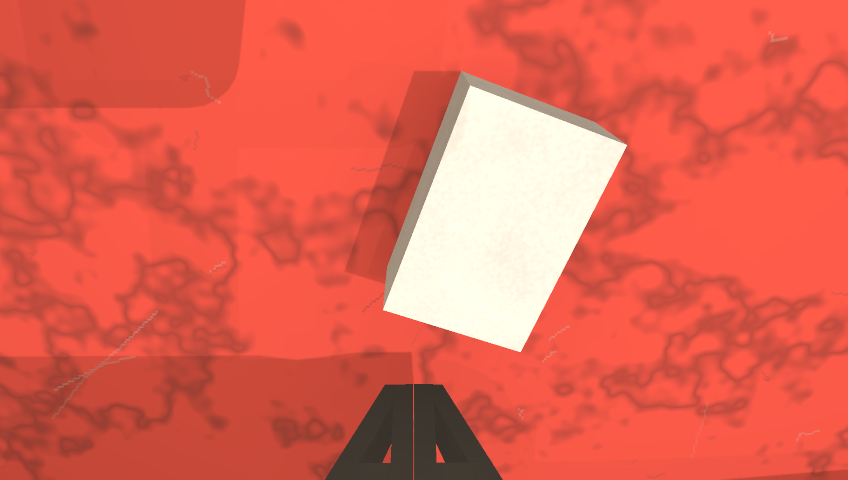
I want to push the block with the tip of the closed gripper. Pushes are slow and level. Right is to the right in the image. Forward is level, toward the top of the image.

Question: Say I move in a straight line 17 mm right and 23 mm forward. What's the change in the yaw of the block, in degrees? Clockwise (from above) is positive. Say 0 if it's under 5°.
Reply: -23
